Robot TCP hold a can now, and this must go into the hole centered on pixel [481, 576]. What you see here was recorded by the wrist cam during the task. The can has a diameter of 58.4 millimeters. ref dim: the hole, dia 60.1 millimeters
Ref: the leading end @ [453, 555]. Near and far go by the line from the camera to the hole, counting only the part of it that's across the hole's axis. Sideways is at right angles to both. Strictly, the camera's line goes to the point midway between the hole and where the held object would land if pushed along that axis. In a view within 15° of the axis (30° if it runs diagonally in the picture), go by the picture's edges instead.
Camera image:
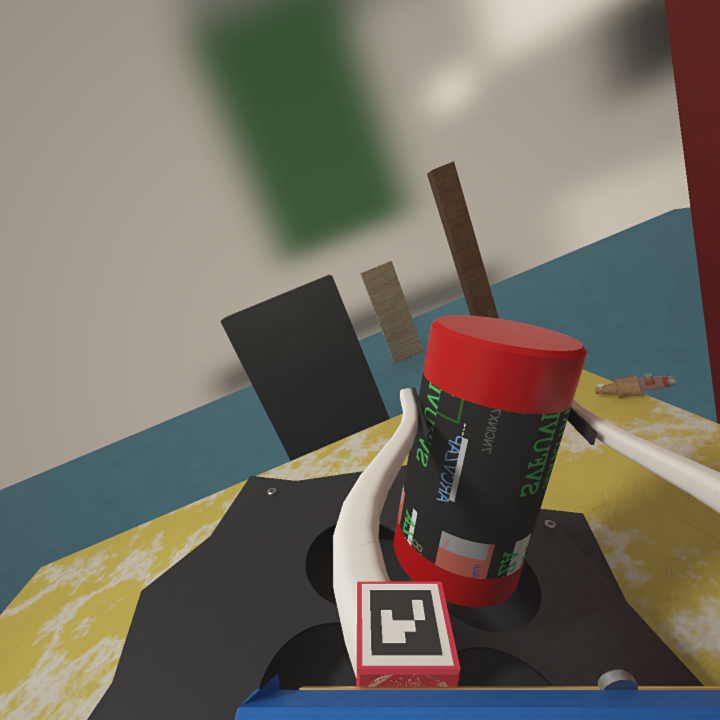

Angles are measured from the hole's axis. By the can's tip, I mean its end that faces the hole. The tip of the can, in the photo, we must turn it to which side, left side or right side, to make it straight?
right

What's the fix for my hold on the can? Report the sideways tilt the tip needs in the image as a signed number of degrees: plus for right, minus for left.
5°

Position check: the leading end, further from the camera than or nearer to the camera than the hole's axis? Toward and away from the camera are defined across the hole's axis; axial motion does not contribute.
nearer

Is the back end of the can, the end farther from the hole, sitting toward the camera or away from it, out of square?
Away from it
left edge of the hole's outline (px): [426, 560]
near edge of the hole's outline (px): [476, 628]
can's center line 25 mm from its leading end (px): [463, 511]
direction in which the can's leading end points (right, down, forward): [-0.12, 0.95, 0.30]
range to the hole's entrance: 25.2 cm
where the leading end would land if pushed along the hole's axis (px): [448, 601]
